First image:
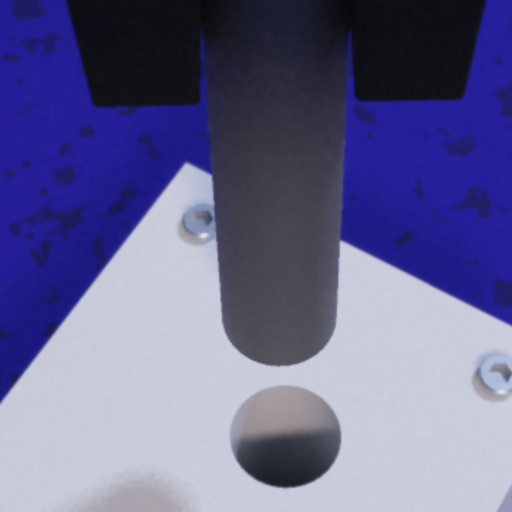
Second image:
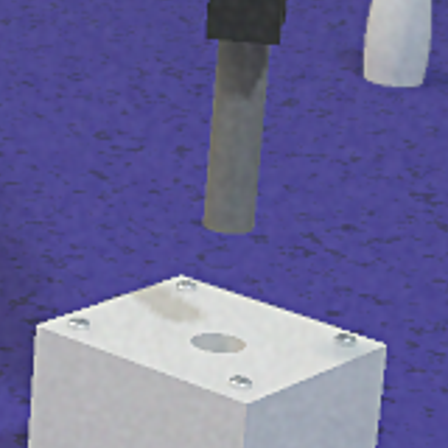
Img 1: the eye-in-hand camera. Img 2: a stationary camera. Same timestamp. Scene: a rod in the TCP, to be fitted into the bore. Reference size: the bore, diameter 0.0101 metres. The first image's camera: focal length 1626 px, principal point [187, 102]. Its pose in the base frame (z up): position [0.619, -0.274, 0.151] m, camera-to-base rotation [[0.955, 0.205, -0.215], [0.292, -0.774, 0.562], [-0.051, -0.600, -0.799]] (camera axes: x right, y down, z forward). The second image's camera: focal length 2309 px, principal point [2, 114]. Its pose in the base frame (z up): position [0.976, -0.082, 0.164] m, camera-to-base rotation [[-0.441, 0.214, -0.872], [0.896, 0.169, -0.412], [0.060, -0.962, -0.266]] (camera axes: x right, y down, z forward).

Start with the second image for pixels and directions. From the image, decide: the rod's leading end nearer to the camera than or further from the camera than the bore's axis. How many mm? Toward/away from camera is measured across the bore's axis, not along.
0 mm
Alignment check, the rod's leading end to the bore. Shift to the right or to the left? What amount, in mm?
0 mm
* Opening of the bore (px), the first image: [285, 435]
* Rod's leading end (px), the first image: [279, 314]
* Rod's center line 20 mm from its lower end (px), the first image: [277, 173]
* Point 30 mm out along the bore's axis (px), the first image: [284, 262]
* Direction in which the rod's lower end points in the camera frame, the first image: [0.05, 0.60, 0.80]
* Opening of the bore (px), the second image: [218, 343]
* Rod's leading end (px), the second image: [228, 225]
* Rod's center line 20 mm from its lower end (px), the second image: [237, 118]
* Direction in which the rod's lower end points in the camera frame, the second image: [-0.06, 0.96, 0.27]
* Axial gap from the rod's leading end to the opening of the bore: 22 mm
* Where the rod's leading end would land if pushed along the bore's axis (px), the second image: [218, 342]
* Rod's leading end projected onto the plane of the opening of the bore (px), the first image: [280, 437]
